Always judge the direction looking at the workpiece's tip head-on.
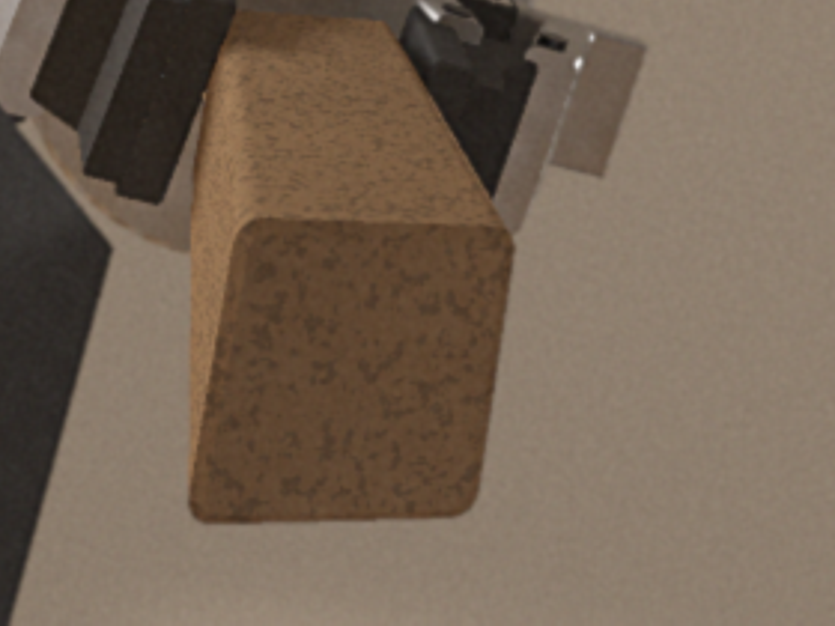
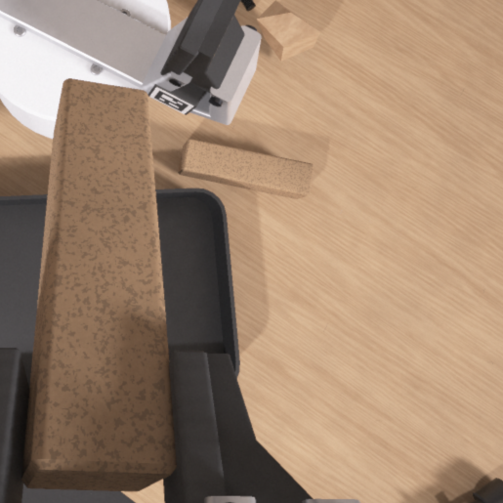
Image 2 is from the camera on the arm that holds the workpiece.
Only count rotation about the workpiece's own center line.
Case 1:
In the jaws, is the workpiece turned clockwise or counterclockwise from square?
Counterclockwise
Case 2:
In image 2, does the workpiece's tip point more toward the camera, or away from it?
Away
